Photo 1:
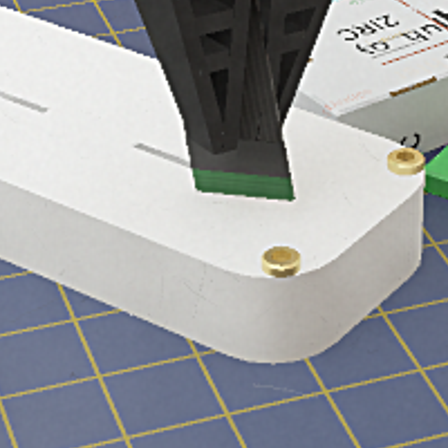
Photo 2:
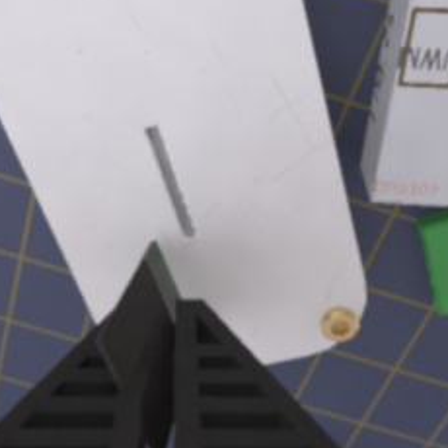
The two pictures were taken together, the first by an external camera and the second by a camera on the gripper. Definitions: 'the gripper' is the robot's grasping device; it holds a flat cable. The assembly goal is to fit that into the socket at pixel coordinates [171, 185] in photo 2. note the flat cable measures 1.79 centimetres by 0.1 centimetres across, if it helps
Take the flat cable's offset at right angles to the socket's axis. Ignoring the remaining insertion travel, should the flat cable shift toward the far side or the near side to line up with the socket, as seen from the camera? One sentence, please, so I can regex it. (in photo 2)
It should shift toward the near side.
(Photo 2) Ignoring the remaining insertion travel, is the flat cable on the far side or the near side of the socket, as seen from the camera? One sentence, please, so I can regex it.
It is on the far side.
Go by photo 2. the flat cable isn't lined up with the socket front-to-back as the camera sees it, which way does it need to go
forward, toward the camera
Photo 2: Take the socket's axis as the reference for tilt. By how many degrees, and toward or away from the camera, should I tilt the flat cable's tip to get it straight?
10 degrees, toward the camera.
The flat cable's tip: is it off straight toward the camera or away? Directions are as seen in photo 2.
Away, by 10°.
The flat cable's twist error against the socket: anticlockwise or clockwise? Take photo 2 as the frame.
The twist error is anticlockwise.
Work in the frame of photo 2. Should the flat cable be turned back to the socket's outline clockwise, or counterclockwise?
clockwise
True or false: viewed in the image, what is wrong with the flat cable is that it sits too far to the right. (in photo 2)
True
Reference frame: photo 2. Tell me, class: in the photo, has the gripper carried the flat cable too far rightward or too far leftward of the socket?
It has carried it too far rightward.
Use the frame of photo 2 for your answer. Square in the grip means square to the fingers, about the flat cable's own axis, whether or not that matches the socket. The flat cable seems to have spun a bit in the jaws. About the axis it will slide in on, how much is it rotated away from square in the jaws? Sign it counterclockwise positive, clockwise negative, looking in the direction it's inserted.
23°
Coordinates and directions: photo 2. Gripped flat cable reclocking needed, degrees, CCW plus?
-23°
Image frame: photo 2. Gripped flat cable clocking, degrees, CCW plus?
+23°
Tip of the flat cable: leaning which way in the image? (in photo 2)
Right
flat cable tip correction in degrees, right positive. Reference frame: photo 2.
-5
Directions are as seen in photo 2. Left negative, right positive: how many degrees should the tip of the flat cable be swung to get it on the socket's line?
-5°
